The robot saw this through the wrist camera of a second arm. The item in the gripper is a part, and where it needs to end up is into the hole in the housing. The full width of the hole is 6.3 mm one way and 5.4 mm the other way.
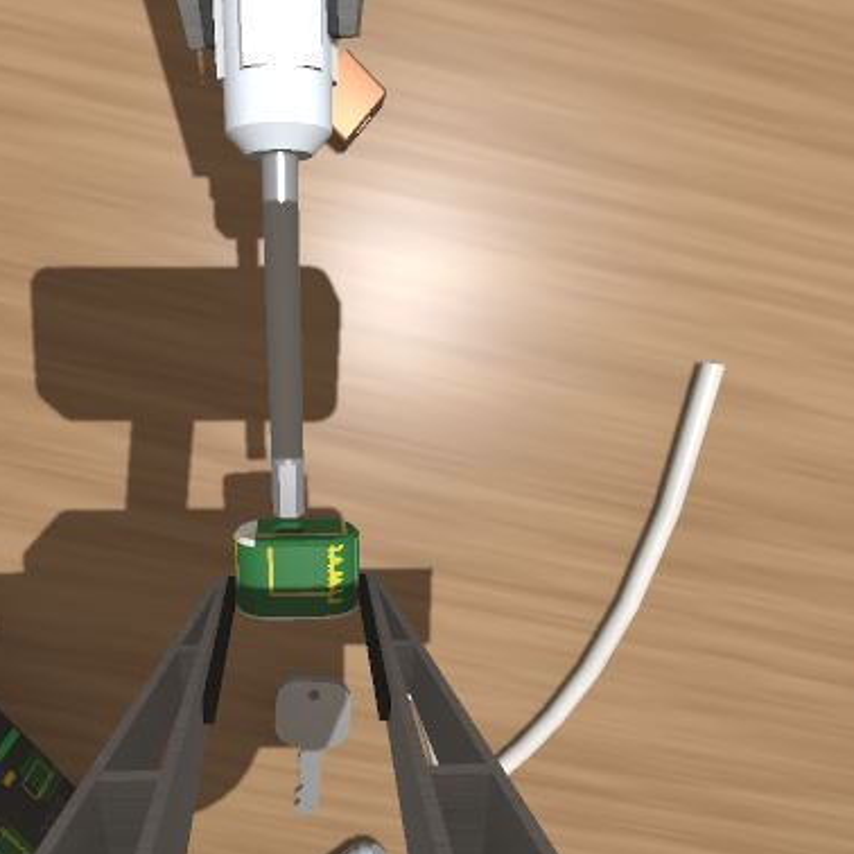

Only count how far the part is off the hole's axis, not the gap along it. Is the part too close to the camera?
Yes.

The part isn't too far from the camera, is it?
No, it isn't.
